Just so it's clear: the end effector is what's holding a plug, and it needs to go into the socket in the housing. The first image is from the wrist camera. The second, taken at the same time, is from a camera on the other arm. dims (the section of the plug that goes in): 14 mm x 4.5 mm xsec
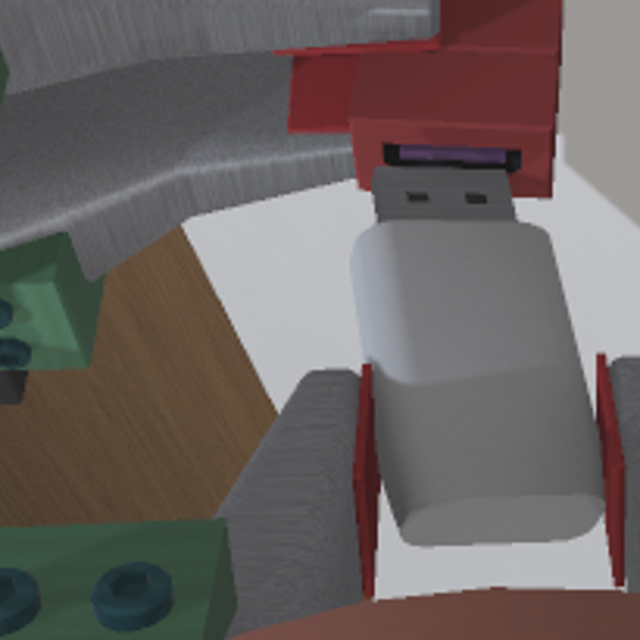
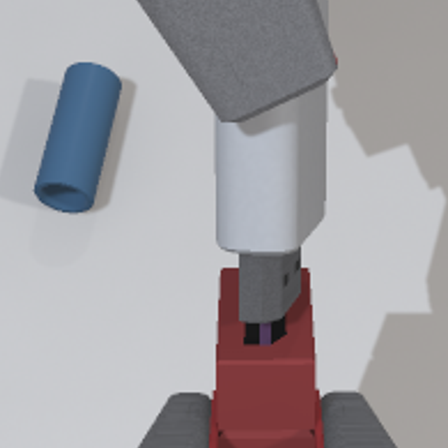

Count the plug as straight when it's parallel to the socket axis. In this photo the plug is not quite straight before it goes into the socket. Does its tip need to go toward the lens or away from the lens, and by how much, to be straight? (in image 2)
Away from the lens, 14°
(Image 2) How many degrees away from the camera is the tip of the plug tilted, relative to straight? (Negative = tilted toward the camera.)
-14°
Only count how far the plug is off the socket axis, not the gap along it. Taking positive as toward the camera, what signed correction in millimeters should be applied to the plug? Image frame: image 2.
-1.5 mm
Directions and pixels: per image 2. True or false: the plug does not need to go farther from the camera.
False
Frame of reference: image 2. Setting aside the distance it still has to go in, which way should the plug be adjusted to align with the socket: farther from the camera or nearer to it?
Farther
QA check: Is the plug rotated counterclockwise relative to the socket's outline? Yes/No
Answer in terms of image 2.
No
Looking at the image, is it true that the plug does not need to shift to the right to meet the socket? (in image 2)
Yes
